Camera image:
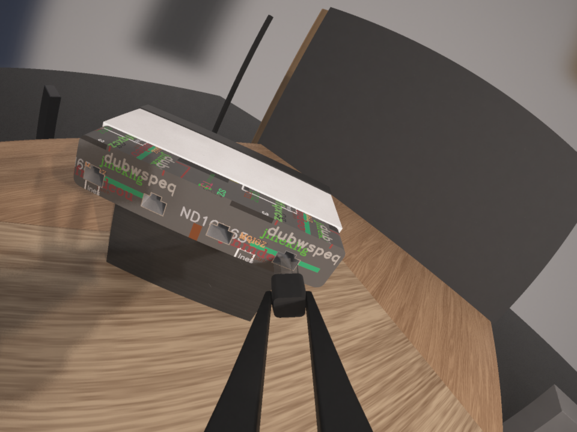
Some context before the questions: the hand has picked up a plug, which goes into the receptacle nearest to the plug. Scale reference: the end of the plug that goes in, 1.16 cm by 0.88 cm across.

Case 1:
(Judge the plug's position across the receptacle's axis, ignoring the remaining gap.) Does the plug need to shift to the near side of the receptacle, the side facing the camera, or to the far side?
near
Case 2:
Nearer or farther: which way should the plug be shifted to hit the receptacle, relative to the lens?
Nearer
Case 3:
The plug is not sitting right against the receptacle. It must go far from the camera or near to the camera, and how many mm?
Near to the camera, by 1 mm.
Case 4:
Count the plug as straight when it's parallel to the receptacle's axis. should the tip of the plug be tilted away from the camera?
no
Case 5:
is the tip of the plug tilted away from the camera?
yes
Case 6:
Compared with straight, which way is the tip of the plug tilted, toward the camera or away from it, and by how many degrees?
Away from the camera, 8°
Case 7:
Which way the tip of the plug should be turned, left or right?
It should be turned to the right.
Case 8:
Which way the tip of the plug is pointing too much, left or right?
It points too much to the left.
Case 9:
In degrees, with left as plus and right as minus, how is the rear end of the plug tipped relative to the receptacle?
-3°
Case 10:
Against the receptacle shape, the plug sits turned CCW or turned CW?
CCW
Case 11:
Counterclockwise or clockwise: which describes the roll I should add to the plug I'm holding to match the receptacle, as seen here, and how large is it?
Clockwise, 27°.
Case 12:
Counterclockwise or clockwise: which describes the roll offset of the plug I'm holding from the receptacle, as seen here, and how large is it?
Counterclockwise, 27°.
